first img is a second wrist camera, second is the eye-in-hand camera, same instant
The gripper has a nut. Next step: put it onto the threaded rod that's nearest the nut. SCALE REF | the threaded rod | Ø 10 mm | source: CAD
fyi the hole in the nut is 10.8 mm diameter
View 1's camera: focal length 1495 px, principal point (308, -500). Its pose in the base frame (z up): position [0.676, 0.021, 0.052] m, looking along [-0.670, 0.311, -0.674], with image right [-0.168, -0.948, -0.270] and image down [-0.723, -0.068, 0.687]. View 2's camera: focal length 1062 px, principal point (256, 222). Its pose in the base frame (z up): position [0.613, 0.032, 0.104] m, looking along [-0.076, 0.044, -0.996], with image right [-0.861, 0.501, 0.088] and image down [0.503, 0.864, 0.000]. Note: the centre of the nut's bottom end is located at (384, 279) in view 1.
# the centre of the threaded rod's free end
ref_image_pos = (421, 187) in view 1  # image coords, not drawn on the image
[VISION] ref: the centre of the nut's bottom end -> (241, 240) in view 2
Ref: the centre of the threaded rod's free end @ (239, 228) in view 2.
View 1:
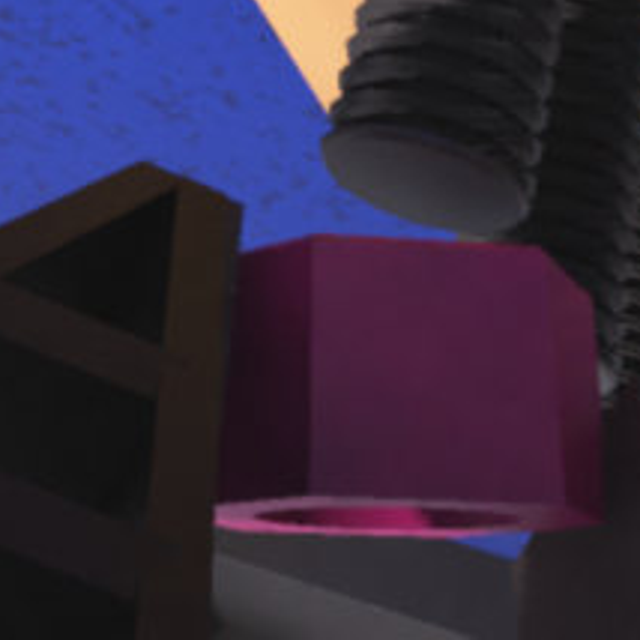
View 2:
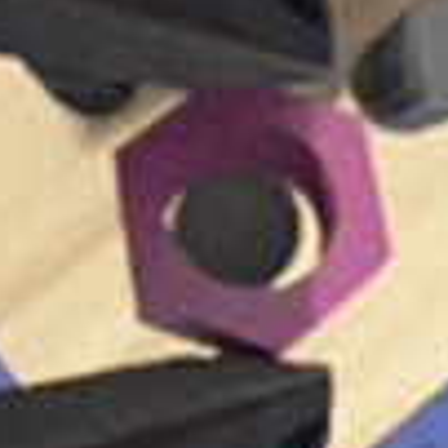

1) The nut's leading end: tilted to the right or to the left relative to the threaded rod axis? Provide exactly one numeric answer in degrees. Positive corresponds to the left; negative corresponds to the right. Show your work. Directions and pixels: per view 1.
Leading end at (384, 279)
10 mm back along its center line: (389, 565)
If it were straight, that would be at (323, 550)
The difference has a component of 68.5 px to the right
At about 26.54 px/mm, that's 68.5 / 26.54 = 2.6 mm
Its rear end leans asin(2.6 / 10) = 15° that way, so its leading end points to the left
Answer: +15
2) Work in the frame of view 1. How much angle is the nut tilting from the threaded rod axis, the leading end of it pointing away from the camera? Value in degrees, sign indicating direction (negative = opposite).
-6
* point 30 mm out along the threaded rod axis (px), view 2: (287, 231)
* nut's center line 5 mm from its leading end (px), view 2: (247, 219)
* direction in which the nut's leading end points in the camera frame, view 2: [-0.10, 0.28, 0.96]
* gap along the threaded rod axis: 4.3 mm
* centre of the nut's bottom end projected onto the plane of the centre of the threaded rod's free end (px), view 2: (236, 239)
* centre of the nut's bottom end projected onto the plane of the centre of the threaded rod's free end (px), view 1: (407, 179)
